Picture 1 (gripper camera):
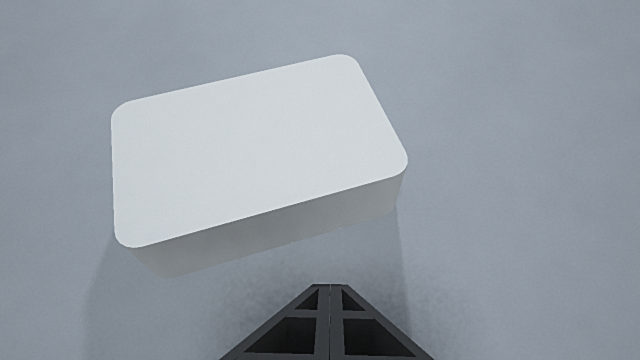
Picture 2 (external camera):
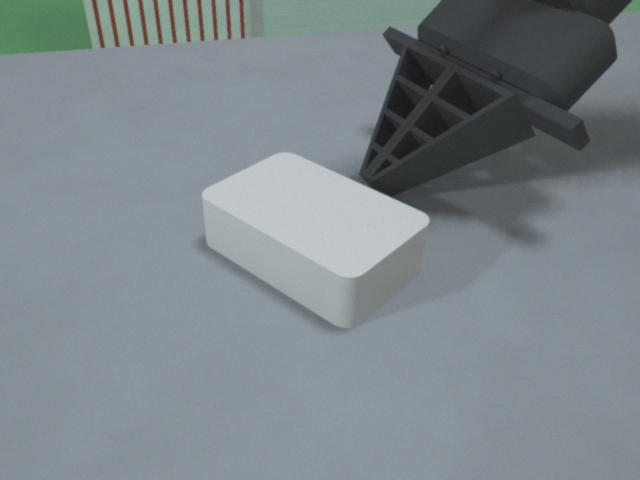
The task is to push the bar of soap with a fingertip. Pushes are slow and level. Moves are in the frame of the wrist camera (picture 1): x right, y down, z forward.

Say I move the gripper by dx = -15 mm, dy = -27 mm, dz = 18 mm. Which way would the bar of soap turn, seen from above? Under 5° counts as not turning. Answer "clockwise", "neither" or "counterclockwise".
neither

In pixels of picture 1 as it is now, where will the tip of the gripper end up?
(277, 201)

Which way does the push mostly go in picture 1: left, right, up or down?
up

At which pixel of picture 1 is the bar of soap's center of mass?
(258, 158)
